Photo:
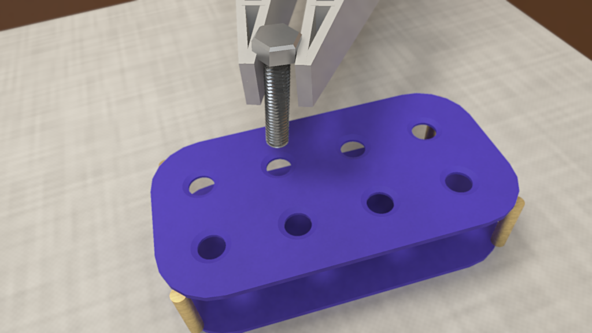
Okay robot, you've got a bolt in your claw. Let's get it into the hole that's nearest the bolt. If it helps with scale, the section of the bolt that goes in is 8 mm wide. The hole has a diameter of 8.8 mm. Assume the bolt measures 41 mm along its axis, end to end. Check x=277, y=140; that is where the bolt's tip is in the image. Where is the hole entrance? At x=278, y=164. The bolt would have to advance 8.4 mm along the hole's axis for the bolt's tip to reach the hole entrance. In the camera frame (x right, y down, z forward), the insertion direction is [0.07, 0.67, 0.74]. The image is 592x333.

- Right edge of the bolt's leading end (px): x=288, y=139
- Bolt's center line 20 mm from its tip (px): x=277, y=94
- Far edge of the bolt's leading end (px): x=276, y=132
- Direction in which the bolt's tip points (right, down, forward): [-0.03, 0.66, 0.75]
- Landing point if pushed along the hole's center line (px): x=279, y=157
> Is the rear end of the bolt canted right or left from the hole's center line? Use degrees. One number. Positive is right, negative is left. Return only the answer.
5
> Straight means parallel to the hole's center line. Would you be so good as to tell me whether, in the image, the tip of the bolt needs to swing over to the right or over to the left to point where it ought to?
It needs to swing 5° over to the right.
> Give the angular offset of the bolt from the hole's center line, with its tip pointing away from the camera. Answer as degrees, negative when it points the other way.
1
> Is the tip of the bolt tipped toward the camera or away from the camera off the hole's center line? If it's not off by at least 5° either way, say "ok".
ok
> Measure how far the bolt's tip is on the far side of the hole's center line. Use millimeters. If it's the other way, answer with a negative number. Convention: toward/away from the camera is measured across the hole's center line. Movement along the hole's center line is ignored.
3.5
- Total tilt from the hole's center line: 6°
